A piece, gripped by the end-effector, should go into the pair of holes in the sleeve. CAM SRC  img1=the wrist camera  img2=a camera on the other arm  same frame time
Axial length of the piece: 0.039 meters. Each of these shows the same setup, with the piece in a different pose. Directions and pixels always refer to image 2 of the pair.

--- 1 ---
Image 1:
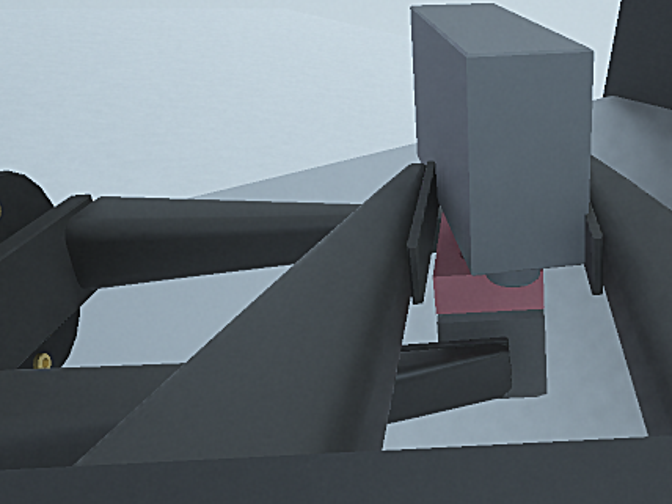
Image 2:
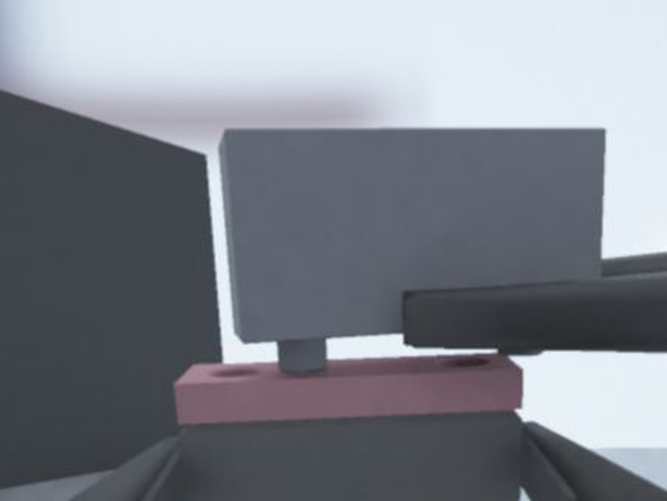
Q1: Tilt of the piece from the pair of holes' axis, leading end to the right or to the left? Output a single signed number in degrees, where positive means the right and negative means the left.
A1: 0
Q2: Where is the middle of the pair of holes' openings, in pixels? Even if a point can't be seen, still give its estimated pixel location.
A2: (349, 367)

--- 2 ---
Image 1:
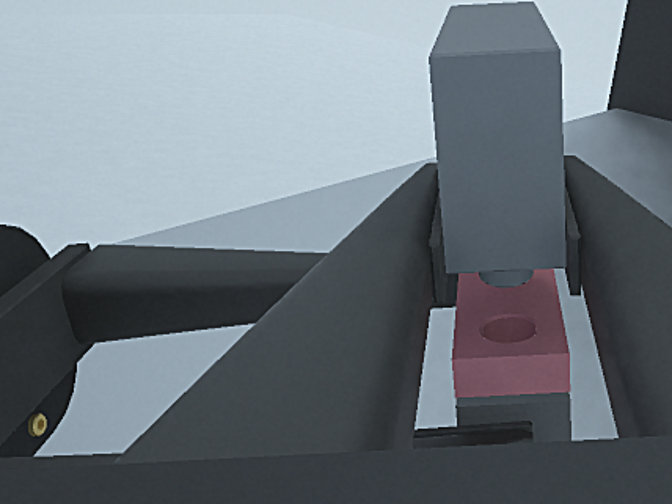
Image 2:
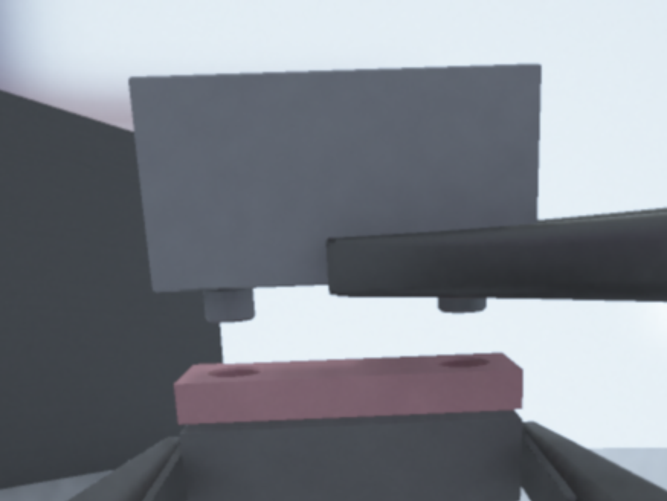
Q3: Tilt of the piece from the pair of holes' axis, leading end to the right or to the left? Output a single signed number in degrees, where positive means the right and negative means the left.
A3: 0
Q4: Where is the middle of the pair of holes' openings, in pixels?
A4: (349, 367)

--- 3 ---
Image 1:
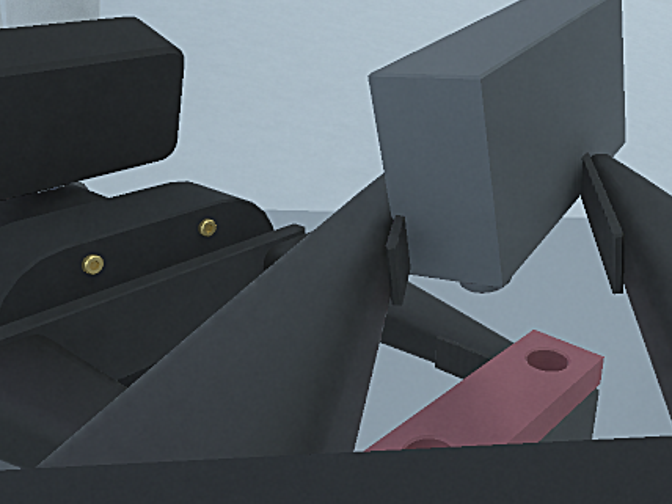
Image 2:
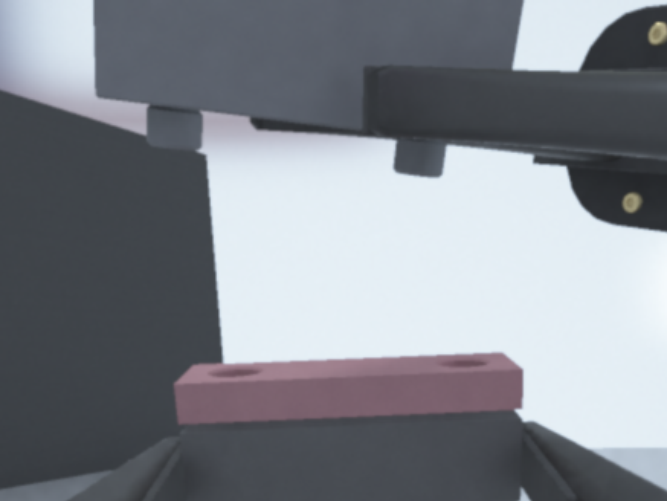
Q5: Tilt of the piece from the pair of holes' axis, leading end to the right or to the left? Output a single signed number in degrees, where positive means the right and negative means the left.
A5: -8
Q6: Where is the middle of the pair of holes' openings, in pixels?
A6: (349, 367)

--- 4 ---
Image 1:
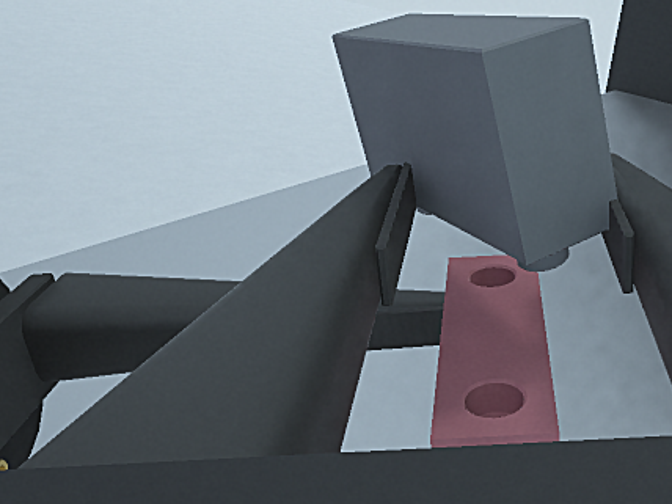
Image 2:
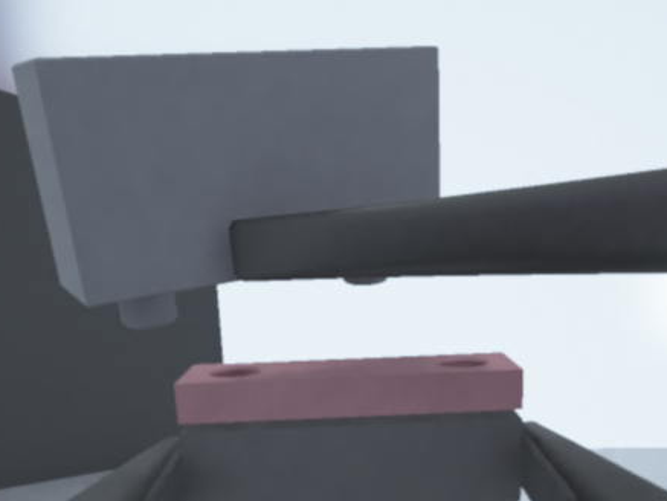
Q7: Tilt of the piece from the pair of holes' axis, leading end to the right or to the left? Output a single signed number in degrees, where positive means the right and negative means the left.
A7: 2
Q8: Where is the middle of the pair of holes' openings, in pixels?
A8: (349, 367)
